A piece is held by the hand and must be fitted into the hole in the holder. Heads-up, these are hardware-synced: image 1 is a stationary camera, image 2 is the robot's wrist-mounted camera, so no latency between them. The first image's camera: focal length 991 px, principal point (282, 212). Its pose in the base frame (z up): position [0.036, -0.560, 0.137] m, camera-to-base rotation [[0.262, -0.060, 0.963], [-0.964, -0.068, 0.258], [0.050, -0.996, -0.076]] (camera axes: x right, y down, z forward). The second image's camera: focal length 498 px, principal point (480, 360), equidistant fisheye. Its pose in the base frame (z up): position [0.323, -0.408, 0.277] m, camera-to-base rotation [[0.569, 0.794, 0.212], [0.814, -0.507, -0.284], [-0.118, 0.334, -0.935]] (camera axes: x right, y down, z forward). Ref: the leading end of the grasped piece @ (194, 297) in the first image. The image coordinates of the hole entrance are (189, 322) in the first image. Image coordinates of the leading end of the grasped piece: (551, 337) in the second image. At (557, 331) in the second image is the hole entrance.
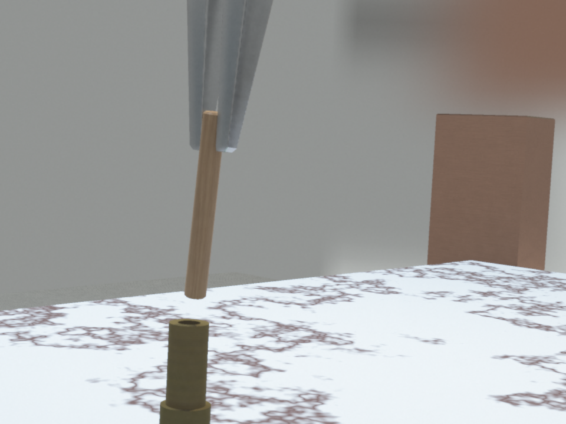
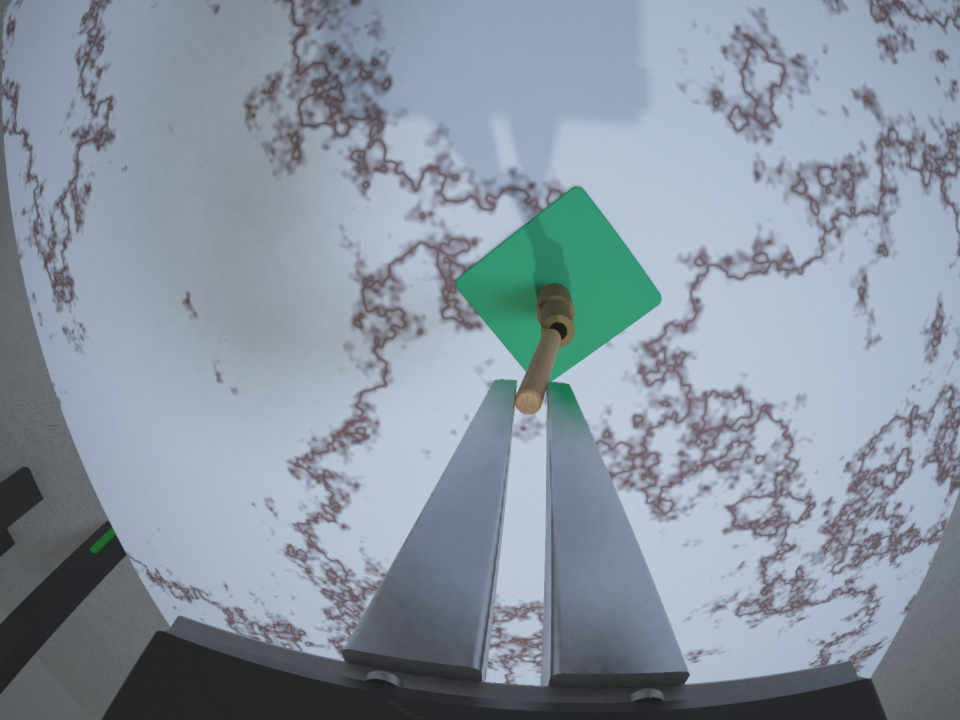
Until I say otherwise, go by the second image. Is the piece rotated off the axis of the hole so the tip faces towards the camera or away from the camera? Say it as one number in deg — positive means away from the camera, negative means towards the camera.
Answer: 1

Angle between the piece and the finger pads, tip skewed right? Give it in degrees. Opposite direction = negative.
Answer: 7

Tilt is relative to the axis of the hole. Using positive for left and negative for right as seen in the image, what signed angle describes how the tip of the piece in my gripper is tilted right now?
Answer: -7°

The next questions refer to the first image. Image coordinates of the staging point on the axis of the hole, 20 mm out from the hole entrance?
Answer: (191, 269)

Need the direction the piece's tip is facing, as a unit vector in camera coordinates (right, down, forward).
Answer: [-0.12, 0.98, 0.17]

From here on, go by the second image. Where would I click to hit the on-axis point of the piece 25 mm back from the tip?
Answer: (544, 356)

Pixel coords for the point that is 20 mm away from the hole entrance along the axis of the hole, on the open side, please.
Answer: (559, 345)

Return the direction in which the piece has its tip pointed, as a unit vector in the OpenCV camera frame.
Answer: [0.23, -0.32, 0.92]

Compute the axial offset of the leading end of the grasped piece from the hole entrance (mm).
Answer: 10.0

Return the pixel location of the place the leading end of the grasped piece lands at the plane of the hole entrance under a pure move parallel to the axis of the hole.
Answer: (550, 331)

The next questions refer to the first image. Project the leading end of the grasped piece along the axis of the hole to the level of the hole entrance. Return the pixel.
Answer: (193, 324)

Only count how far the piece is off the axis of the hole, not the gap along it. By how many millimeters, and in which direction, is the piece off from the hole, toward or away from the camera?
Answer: 2.5 mm toward the camera

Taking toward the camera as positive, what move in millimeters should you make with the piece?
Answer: -2.5 mm
